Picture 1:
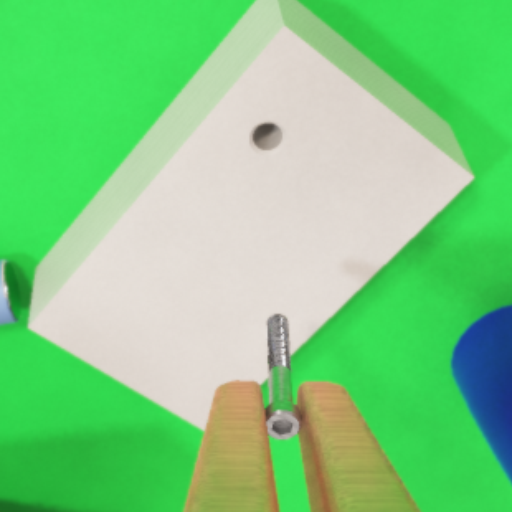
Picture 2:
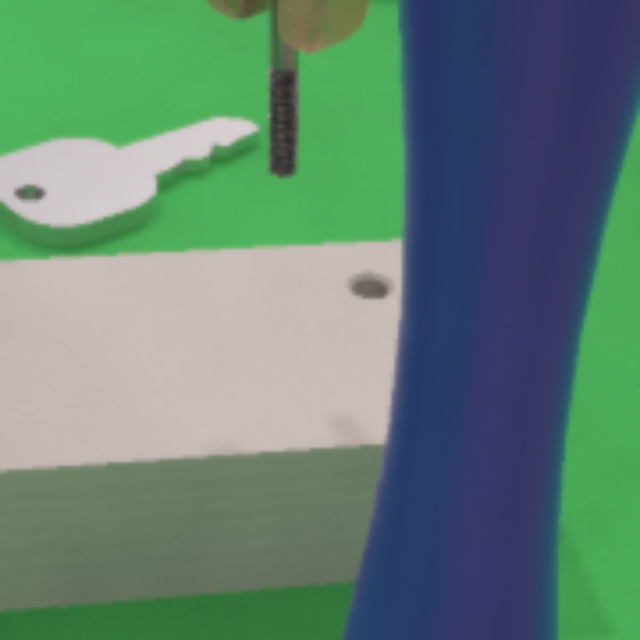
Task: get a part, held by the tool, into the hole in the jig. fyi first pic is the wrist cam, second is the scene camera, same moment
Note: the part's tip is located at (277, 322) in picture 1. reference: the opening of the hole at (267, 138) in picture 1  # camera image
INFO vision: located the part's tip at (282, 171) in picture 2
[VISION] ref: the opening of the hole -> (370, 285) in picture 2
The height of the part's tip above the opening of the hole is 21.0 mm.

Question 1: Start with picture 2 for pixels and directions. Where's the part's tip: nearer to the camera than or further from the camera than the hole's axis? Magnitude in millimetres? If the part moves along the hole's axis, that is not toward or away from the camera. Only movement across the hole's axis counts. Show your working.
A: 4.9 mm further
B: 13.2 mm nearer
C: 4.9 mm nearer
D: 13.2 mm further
Picture 2: leading end at (282, 171), hole at (370, 285)
Picture 1: leading end at (277, 322), hole at (267, 138)
Let g be the gap along the axis, d the offset away from picture 2's camera, and s the offset to the right in picture 2
s ≈ -10.0 mm
In picture 2 it looks 10.4 mm out along the axis: 0.84 g + 0.54 d + 0.01 s = 10.4
In picture 1 it looks 23.9 mm out along the axis: 0.45 g - 0.81 d - 0.38 s = 23.9
Solving: g = 21.0 mm, d = -13.2 mm
Final answer: B
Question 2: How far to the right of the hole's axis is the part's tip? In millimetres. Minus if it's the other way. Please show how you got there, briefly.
Leading end at (282, 171), hole at (370, 285)
Gap along the axis ≈ 21.0 mm
Pushed straight in, it lands at (271, 347)
Its miss has a component of 94.2 px to the left
Scale that way ≈ 9.45 px/mm
Offset = 94.2 / 9.45 = 10.0 mm
Final answer: -10.0
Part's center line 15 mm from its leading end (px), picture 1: (280, 391)
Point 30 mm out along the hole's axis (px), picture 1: (289, 251)
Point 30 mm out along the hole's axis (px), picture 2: (393, 38)
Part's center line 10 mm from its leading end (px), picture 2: (283, 79)
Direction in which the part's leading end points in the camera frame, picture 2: [-0.01, 0.89, 0.46]
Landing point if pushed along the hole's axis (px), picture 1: (264, 240)
